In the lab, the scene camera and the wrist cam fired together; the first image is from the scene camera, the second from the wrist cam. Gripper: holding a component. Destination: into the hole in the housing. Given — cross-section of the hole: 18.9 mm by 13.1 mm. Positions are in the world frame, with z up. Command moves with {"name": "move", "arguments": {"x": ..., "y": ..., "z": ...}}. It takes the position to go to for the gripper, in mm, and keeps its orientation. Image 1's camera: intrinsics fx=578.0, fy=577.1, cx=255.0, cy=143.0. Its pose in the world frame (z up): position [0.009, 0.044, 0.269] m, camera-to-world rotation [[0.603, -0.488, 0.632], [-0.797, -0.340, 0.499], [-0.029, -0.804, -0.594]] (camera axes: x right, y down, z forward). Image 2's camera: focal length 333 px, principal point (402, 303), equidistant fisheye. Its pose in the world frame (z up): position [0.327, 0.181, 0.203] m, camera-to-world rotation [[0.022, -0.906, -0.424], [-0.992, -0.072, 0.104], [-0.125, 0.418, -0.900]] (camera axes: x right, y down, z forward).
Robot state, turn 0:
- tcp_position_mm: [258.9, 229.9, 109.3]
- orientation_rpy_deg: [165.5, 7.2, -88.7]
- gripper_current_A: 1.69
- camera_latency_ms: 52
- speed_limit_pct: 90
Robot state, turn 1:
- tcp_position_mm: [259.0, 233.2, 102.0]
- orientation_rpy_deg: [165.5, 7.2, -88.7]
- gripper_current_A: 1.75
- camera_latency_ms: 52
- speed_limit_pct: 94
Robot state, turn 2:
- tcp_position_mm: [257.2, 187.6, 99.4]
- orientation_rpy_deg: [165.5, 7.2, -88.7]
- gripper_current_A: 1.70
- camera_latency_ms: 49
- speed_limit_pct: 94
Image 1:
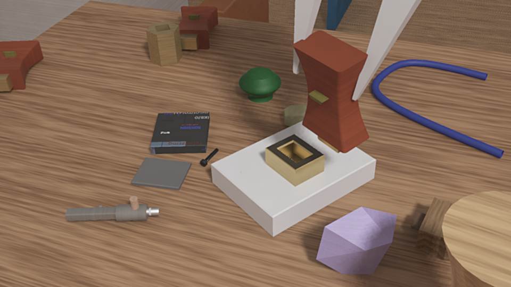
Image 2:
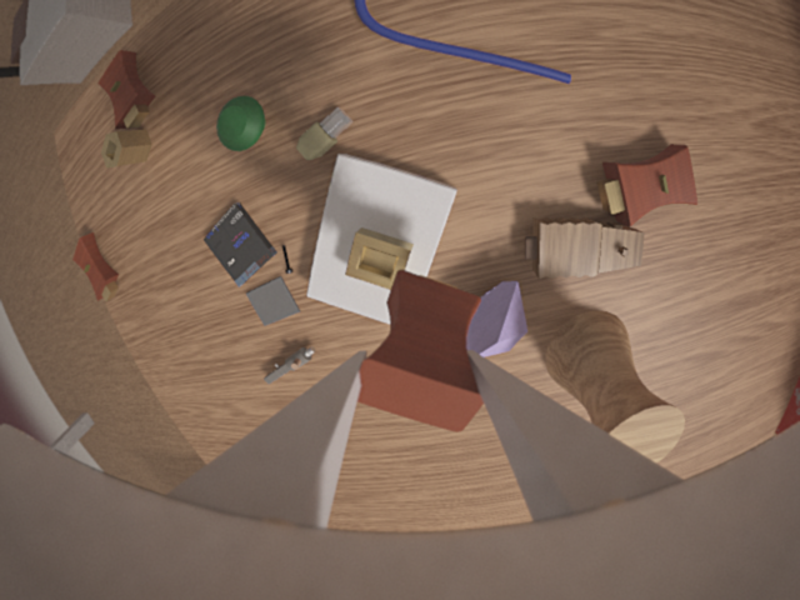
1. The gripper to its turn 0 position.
{"name": "move", "arguments": {"x": 258.9, "y": 229.9, "z": 109.3}}
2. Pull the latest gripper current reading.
1.70 A
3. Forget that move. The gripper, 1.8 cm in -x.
{"name": "move", "arguments": {"x": 239.2, "y": 187.6, "z": 99.4}}
